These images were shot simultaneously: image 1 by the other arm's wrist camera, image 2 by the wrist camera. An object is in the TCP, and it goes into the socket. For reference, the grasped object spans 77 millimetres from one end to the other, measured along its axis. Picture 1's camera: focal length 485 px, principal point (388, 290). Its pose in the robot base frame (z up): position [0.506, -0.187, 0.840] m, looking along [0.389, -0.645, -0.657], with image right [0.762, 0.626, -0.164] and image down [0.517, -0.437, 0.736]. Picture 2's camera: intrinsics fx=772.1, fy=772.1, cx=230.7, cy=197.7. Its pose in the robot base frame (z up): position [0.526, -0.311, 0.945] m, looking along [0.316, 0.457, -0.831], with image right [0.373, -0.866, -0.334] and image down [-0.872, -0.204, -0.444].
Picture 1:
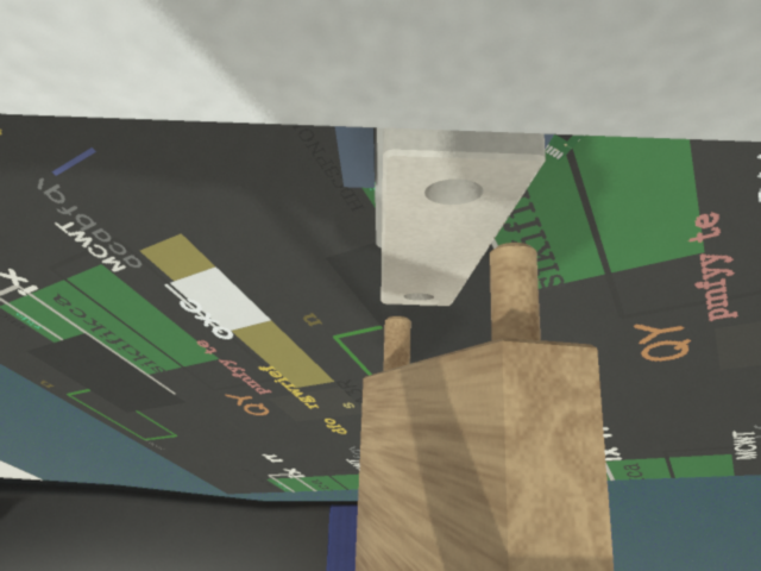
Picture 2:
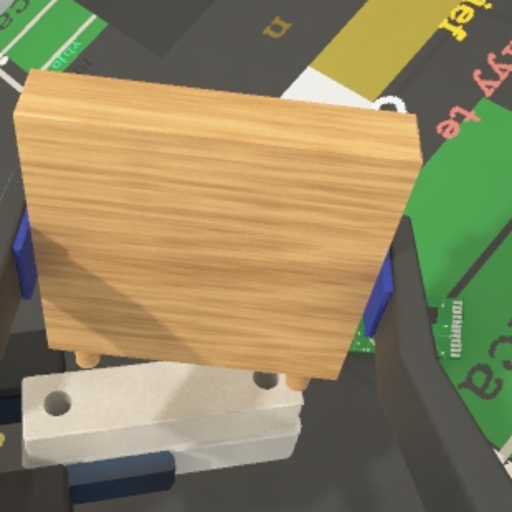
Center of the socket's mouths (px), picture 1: (430, 261)
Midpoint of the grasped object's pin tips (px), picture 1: (439, 293)
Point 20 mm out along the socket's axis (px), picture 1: (429, 396)
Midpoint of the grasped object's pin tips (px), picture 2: (192, 370)
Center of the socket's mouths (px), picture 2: (164, 389)
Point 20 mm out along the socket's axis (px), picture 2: (167, 342)
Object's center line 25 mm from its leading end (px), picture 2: (199, 308)
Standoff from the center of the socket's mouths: 3 mm
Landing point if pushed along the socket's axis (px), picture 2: (191, 378)
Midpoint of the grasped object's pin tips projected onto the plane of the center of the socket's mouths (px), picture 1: (439, 273)

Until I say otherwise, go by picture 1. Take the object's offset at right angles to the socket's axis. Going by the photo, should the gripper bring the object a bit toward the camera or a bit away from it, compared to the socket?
A bit toward the camera, 7 mm.

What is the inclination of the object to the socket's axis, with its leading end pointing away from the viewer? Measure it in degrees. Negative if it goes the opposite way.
0

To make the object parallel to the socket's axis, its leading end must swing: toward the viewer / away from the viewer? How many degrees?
0°

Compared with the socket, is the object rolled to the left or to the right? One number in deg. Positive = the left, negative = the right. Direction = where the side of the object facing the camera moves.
-15

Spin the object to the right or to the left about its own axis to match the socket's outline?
Left
